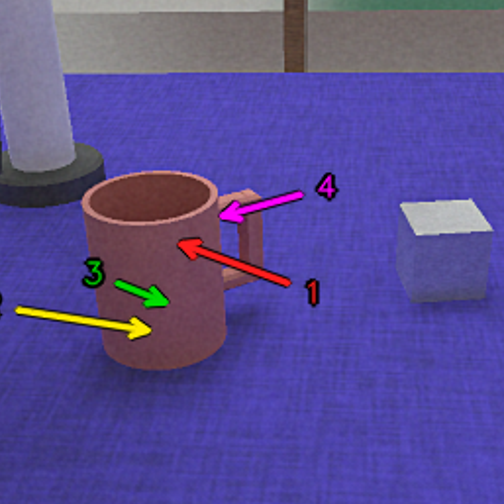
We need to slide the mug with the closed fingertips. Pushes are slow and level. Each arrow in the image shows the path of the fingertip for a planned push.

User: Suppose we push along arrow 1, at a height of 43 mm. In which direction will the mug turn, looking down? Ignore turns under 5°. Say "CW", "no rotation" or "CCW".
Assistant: CCW
